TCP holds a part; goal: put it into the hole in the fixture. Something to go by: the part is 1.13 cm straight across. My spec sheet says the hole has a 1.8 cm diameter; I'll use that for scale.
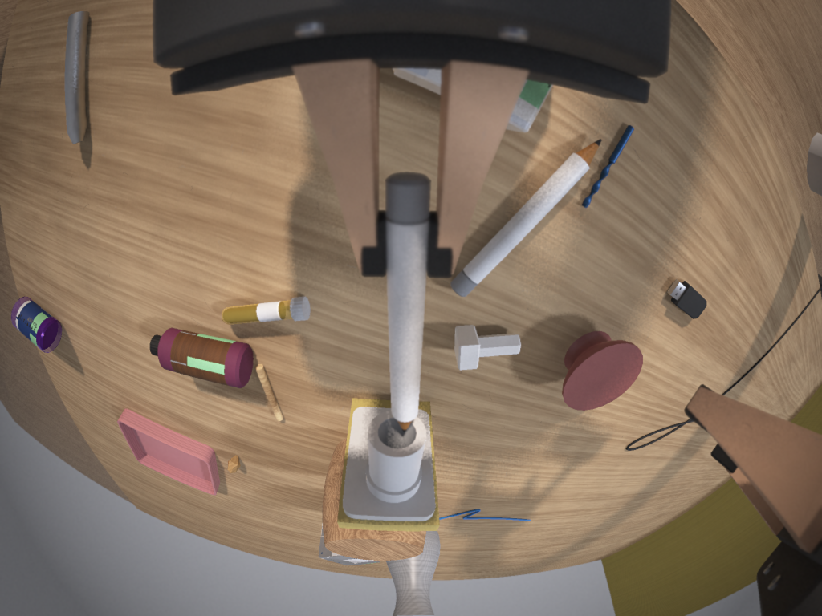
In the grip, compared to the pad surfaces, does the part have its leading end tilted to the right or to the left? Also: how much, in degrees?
0 degrees
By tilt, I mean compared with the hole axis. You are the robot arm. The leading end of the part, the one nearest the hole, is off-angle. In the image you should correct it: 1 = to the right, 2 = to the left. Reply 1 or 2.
2
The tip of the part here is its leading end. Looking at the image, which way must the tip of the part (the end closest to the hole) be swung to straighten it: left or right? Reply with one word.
left
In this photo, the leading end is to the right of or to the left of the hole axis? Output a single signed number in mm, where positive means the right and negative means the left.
3
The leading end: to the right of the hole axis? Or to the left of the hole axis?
Right
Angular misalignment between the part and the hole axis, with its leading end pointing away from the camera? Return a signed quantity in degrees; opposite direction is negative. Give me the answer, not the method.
4
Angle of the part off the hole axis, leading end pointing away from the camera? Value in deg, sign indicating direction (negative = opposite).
4
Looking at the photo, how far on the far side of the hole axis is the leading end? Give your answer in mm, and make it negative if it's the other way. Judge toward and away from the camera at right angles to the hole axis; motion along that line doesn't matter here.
0
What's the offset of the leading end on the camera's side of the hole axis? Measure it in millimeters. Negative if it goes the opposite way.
0
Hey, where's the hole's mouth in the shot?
(397, 432)
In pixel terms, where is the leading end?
(404, 431)
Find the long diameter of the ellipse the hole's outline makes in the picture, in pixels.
39 px
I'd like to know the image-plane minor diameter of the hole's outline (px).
31 px
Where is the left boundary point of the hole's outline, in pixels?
(378, 430)
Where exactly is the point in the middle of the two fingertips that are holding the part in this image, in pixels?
(406, 269)
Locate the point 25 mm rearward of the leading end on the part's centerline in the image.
(404, 399)
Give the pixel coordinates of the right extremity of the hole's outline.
(416, 434)
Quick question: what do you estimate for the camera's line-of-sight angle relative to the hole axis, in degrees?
35 degrees
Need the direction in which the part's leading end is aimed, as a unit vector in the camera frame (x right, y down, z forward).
[-0.02, 0.80, 0.60]
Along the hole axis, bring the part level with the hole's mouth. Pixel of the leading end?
(404, 432)
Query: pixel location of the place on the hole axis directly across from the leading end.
(397, 431)
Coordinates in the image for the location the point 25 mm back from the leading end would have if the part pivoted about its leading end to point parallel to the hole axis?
(408, 396)
